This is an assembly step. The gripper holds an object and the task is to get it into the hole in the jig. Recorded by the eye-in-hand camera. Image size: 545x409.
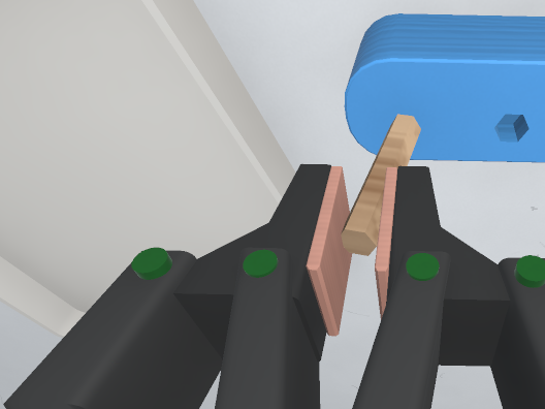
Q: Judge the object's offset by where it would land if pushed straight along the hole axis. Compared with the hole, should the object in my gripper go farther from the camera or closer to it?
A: It should go farther from the camera.

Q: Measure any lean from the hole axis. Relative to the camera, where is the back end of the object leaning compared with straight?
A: Away from the camera

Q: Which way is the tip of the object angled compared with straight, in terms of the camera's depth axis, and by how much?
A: Toward the camera, 2°

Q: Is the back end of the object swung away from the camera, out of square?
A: Yes

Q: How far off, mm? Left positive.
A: 25.6 mm

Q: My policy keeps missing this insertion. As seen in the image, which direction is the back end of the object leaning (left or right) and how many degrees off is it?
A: Left, 12 degrees

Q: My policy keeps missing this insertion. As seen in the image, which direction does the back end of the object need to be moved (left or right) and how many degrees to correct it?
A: Right, 12 degrees
